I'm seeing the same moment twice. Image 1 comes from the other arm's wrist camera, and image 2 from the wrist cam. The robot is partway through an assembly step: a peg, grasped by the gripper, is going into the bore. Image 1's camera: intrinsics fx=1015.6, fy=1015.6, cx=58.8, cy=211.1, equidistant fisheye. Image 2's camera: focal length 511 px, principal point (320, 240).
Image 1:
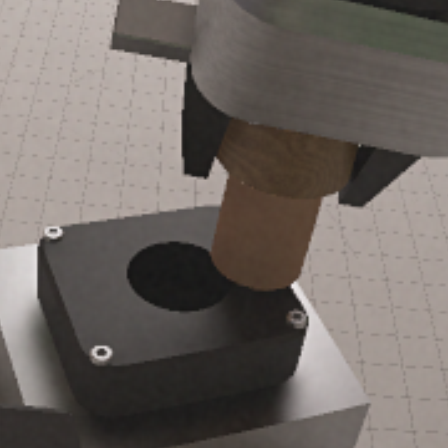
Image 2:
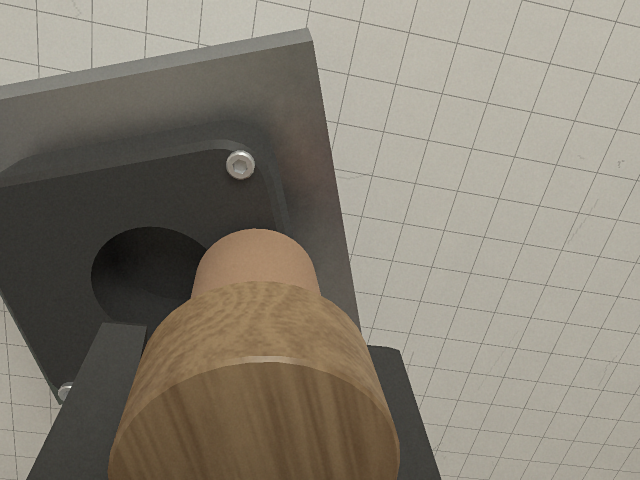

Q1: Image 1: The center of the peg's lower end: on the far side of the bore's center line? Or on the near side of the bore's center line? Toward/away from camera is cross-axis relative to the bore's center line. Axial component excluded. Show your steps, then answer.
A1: Image 1: tip at (254, 265), bore at (179, 275)
Image 2: tip at (256, 279), bore at (158, 285)
Let g be the gap along the axis, d the offset away from image 1's camera, and s the offset to the right in image 1
s ≈ 20.3 mm
In image 1 it looks 5.6 mm out along the axis: 0.75 g + 0.66 d - 0.03 s = 5.6
In image 2 it looks -9.0 mm out along the axis: 0.56 g - 0.82 d - 0.14 s = -9.0
Solving: g = 1.0 mm, d = 8.2 mm
=> Far side

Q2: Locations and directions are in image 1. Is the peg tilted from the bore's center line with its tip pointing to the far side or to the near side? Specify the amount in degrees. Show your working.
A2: If it were straight, the peg would be seen about 50° from end-on
It's seen about 54° from end-on
Its rear end leans 54 - 50 = 4° to the far side, so its tip points to the near side
=> 4° to the near side
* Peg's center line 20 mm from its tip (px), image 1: (270, 206)
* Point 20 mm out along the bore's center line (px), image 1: (186, 218)
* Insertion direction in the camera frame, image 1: [-0.03, 0.79, 0.62]
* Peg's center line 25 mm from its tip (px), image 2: (257, 345)
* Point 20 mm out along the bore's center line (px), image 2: (133, 341)
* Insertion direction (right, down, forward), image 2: [-0.05, -0.44, 0.90]
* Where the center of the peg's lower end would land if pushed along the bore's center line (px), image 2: (256, 277)
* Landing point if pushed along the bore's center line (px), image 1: (254, 268)

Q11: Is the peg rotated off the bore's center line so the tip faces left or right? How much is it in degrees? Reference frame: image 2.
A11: 3° left
